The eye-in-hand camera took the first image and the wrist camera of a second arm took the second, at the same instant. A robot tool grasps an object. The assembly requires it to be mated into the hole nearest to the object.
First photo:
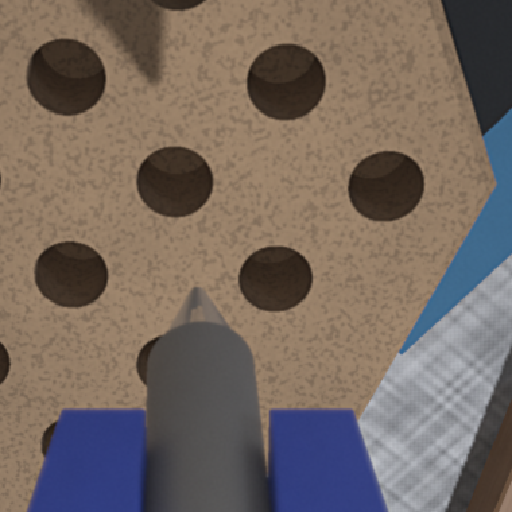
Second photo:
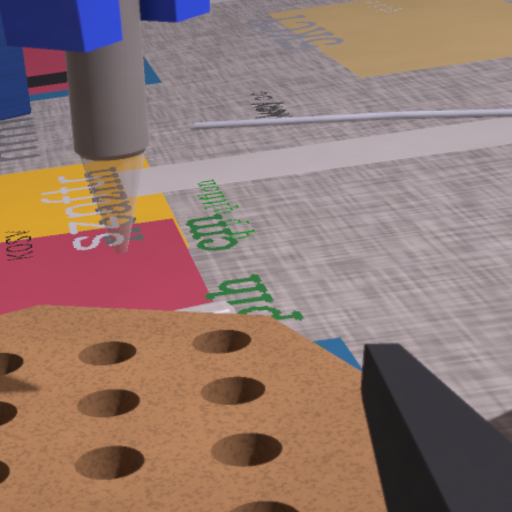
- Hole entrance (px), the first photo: [174, 182]
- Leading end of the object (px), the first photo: [197, 294]
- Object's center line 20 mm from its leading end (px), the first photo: [201, 374]
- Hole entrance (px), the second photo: [108, 402]
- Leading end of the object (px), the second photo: [120, 251]
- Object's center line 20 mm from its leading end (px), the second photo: [111, 139]
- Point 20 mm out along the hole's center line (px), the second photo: [95, 300]
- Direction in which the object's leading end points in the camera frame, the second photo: [0.11, 0.93, 0.34]
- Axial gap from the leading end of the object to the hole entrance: 28.7 mm
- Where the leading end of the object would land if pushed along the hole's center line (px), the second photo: [138, 400]
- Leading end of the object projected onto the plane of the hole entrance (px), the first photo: [197, 207]
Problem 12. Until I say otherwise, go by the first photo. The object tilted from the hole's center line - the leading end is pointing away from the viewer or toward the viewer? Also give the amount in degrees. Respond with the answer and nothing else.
1° toward
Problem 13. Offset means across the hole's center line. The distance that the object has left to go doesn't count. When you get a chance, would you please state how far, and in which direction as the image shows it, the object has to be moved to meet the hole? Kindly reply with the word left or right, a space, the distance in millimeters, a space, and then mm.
left 3.6 mm
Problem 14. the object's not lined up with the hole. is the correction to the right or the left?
to the left
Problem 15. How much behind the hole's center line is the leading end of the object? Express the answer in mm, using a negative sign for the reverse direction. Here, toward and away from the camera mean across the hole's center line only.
+4.0
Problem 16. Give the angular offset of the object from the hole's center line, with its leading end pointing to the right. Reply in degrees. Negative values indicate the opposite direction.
-2
